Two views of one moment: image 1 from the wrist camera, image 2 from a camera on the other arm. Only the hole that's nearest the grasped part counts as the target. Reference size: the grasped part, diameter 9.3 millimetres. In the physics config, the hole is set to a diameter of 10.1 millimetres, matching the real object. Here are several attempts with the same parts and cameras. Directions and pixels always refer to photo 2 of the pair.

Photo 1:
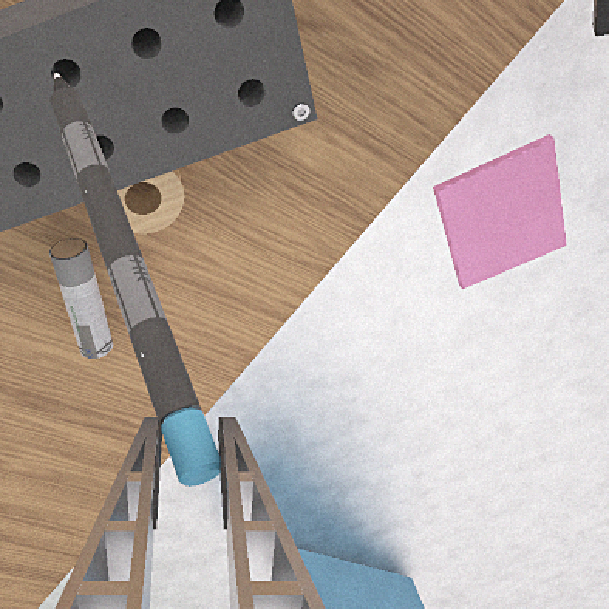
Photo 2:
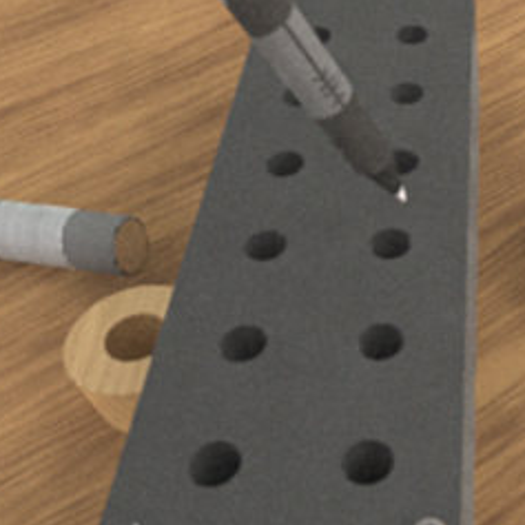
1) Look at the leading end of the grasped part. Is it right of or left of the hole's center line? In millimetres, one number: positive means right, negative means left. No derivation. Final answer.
5

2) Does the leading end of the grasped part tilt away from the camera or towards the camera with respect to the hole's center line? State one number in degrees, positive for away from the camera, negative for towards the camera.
3.3
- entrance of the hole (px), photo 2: [390, 243]
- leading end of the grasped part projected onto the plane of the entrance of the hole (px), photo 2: [410, 240]

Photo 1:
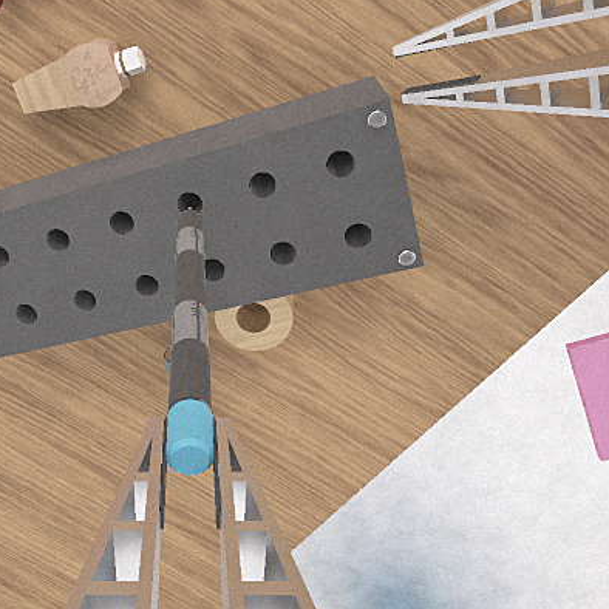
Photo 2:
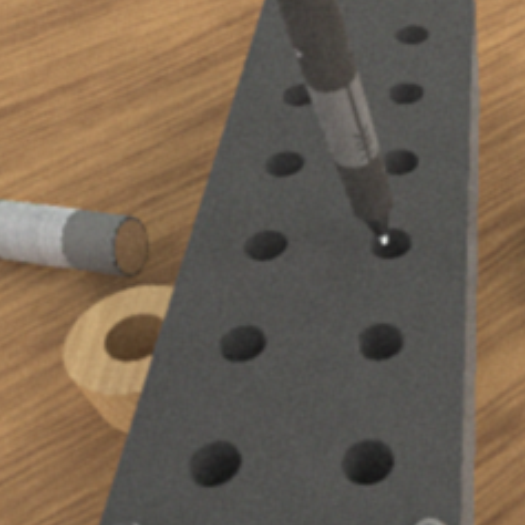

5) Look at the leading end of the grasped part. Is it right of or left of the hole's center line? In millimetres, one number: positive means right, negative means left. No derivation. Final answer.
-1

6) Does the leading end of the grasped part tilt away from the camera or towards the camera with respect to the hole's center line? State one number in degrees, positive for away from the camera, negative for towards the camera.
7.7
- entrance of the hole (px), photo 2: [390, 243]
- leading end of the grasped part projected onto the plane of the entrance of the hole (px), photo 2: [384, 242]
